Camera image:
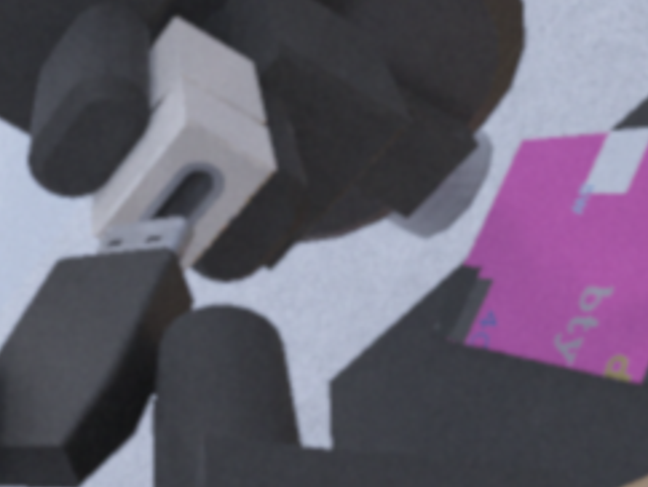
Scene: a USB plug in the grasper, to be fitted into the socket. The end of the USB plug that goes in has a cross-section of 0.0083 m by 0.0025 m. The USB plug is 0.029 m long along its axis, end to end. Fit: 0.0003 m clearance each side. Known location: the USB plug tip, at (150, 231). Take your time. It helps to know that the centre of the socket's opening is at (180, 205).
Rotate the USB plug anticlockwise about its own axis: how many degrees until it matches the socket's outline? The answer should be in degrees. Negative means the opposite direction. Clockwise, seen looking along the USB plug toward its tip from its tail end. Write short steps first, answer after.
Across its tip, its midline runs from (109, 236) to (194, 227)
Matched to the socket, that would run from (126, 257) to (176, 204)
So it's rolled about 36° clockwise
Answer: 36
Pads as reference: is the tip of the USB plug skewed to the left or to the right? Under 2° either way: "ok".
right
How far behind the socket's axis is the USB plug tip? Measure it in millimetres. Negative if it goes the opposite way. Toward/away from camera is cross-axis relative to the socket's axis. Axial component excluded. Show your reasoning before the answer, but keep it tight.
Tip at (150, 231), socket at (180, 205)
Gap along the axis ≈ 8.4 mm
Pushed straight in, it lands at (149, 180)
Its miss has a component of 25.9 px toward the viewer
Scale that way ≈ 8.9 px/mm
Offset = 25.9 / 8.9 = 2.9 mm
Answer: -2.9
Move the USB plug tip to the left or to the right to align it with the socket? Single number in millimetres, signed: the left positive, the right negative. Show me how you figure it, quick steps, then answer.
Tip at (150, 231), socket at (180, 205)
Gap along the axis ≈ 8.4 mm
Pushed straight in, it lands at (149, 180)
Its miss has a component of 29.9 px to the left
Scale that way ≈ 10.72 px/mm
Offset = 29.9 / 10.72 = 2.8 mm
Answer: -2.8
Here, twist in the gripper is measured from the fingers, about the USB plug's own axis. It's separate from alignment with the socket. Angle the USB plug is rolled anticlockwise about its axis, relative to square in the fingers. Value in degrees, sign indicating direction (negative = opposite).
25
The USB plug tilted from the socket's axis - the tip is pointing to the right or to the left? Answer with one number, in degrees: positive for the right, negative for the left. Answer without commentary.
18
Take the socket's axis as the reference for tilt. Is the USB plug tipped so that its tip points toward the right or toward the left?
Its tip points toward the right.
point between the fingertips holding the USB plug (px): (71, 356)
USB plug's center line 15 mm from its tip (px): (92, 339)
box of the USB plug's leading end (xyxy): [107, 216, 195, 246]
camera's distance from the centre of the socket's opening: 10.6 cm
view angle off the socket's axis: 34°
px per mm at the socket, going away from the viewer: 8.8
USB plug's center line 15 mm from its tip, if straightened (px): (154, 345)
